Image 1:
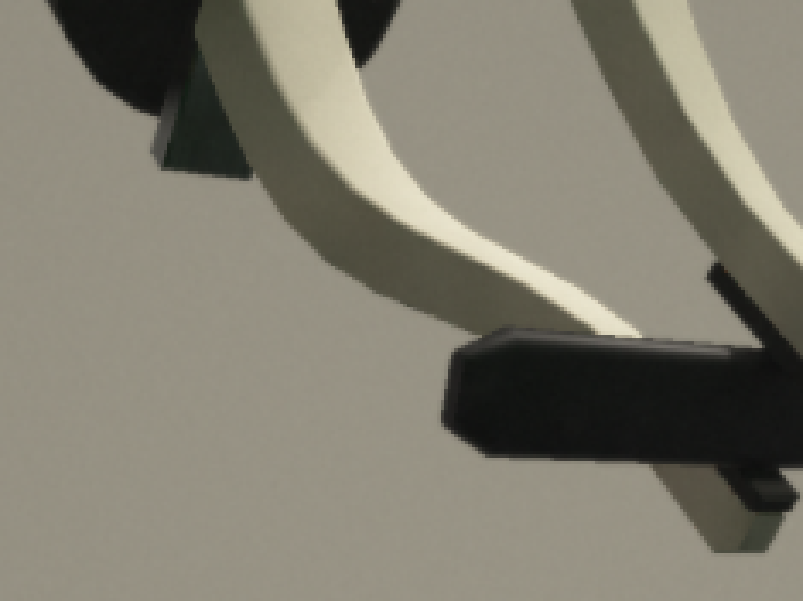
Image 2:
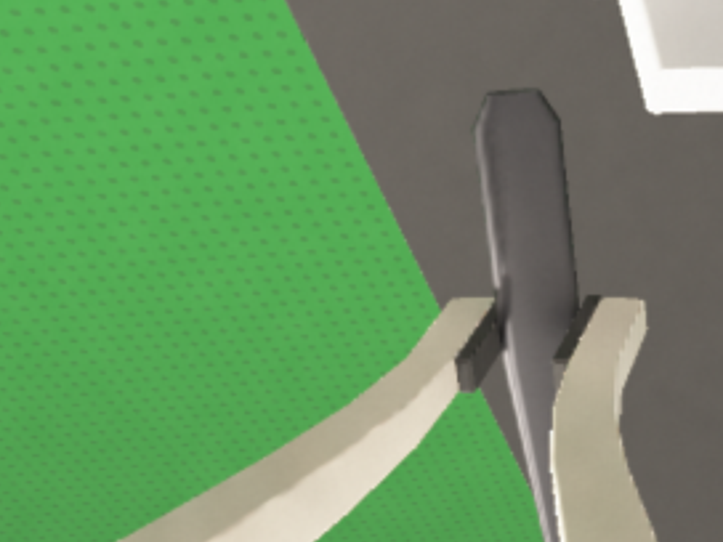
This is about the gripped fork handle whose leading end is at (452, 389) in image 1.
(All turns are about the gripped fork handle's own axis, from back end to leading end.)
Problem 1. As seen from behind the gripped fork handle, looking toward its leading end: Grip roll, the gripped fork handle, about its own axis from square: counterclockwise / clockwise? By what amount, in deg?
22 degrees clockwise

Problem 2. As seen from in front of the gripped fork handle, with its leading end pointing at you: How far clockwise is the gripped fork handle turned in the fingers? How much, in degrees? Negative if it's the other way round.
-22
